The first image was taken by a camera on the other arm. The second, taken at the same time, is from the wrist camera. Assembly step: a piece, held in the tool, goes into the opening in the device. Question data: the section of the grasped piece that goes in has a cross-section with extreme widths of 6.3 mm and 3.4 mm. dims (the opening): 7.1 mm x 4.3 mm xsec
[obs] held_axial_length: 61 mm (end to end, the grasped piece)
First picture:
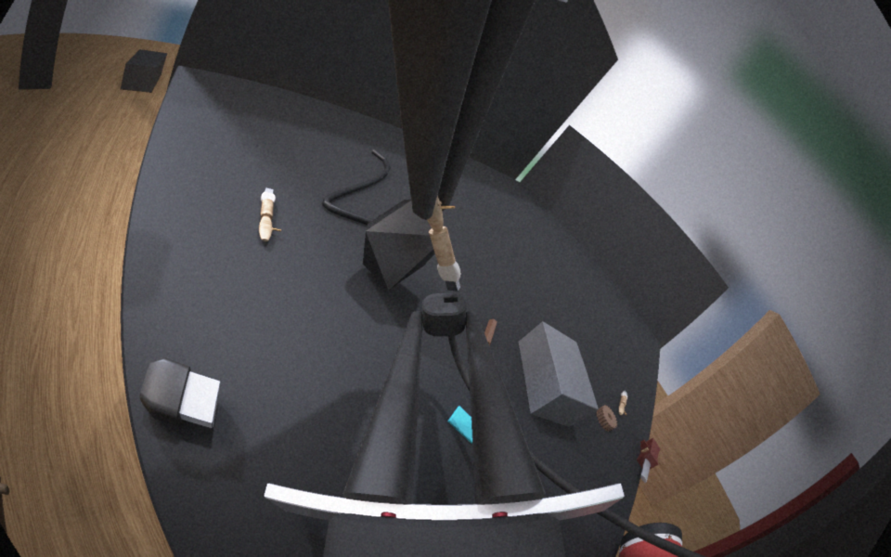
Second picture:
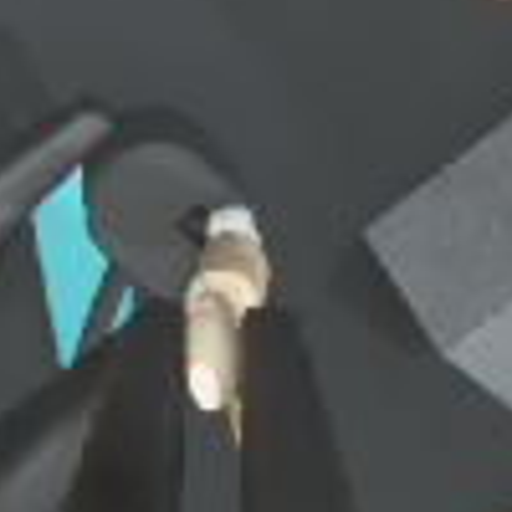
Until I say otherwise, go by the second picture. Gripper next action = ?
Swing the piece's rear end 7° right and 12° away from the camera, pivoting on its tip. Roll it 28° counterclockwise, as seen from its rear end. Shift the piece 0.47 cm left and 0.07 cm away from the camera. Then guide it straight in.
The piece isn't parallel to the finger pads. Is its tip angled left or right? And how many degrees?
right, 4°
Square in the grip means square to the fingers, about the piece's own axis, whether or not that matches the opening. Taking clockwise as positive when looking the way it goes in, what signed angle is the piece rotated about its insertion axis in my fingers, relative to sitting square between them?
-17°
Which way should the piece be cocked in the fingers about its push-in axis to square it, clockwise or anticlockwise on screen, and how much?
clockwise, 17°
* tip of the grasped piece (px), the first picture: (454, 288)
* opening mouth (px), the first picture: (450, 299)
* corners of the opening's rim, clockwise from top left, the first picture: (443, 297), (457, 296), (457, 301), (444, 302)
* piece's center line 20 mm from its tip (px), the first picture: (445, 257)
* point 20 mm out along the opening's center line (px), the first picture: (451, 268)
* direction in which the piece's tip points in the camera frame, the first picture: [0.23, 0.80, 0.55]
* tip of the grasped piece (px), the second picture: (242, 233)
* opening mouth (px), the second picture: (205, 233)
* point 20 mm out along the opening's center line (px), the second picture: (217, 301)
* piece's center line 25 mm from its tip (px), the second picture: (229, 285)
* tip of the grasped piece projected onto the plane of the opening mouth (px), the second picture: (240, 221)
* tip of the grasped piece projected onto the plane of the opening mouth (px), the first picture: (453, 294)
